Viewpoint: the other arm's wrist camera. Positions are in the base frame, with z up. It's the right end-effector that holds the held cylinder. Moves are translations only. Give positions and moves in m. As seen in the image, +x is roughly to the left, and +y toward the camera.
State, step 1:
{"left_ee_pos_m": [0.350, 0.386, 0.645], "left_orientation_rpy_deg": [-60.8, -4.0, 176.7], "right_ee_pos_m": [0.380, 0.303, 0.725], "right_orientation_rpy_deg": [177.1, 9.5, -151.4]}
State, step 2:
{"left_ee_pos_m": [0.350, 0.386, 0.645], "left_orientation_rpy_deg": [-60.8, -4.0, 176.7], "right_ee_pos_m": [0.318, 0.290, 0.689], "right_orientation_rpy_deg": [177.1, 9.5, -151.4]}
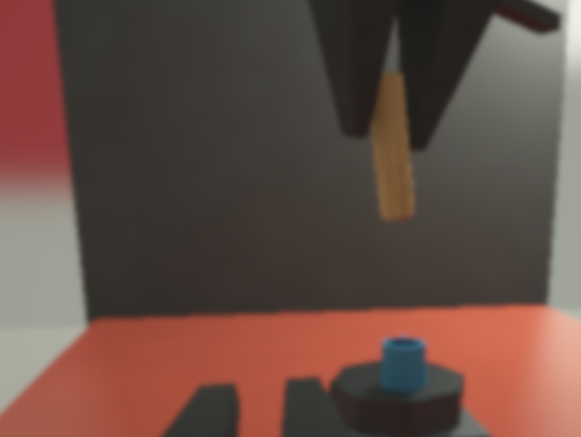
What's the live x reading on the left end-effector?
0.350
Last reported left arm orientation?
[-60.8, -4.0, 176.7]
